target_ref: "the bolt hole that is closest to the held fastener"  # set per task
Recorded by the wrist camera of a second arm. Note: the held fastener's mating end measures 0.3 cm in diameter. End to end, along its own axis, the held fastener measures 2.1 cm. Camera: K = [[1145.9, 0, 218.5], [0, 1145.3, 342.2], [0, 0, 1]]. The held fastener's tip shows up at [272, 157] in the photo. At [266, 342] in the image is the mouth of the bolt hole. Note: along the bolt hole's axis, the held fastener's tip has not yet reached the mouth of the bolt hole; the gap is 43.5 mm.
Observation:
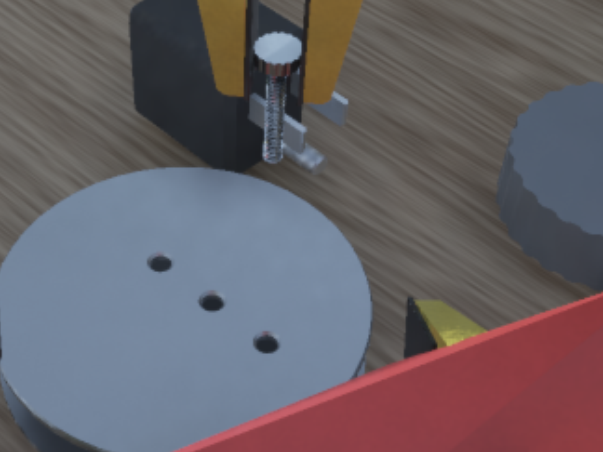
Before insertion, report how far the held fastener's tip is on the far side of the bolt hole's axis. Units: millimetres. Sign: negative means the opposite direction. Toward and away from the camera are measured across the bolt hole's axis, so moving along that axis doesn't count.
+3.0
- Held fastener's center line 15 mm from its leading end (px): [276, 81]
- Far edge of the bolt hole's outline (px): [267, 333]
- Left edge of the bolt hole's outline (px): [255, 341]
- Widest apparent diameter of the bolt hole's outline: 23 px
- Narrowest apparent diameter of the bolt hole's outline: 18 px
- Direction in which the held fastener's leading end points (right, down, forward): [0.00, 0.61, 0.79]
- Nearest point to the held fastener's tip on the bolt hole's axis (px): [277, 170]
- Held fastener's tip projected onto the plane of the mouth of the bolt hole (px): [262, 329]
